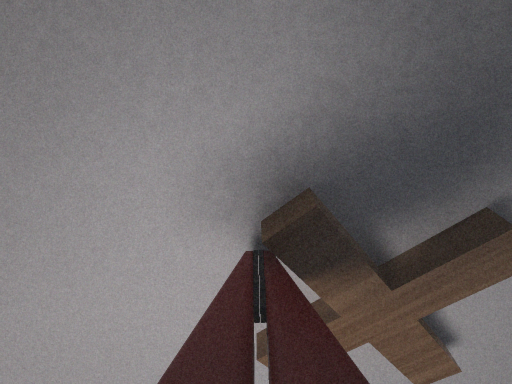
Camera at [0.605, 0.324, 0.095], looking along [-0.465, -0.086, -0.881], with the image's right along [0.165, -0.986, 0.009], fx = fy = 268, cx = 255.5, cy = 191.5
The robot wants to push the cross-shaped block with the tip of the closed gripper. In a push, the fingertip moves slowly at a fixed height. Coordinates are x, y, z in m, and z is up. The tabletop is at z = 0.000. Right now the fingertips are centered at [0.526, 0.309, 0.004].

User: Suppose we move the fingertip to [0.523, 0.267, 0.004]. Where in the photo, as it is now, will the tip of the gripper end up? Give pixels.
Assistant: [345, 272]

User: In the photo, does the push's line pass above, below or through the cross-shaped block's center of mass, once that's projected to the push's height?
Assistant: Above it

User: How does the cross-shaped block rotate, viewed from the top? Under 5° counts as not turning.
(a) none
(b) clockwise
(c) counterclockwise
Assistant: b
